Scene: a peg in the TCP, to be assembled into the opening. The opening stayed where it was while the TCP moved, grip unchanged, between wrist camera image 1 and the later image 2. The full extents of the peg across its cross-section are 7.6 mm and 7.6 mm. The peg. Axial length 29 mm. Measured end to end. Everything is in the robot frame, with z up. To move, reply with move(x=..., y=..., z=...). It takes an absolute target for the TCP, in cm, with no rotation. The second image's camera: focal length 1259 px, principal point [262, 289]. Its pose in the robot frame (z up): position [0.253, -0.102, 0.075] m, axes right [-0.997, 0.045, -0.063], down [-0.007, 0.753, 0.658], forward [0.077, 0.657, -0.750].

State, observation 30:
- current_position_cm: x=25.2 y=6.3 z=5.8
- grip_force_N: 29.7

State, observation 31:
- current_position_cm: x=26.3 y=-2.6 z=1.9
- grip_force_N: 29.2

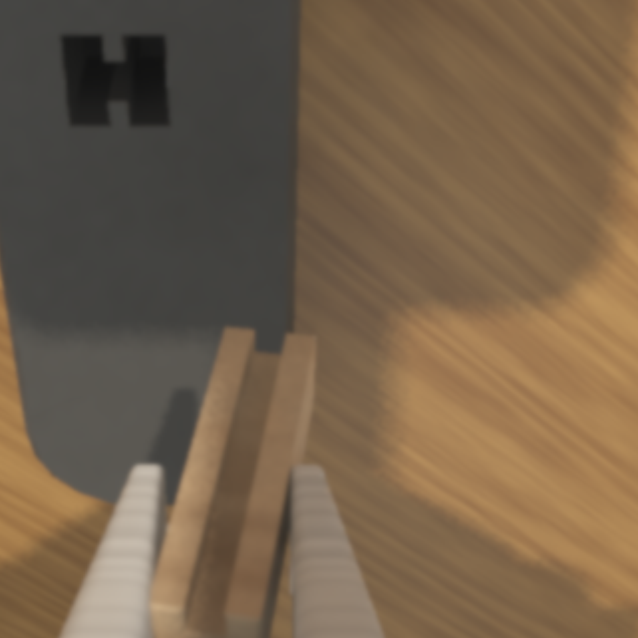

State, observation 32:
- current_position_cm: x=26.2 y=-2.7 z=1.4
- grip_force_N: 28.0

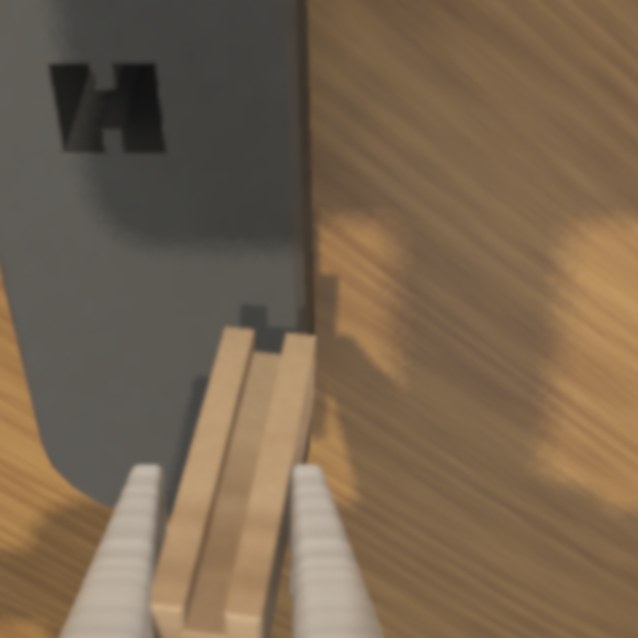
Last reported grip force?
28.0 N
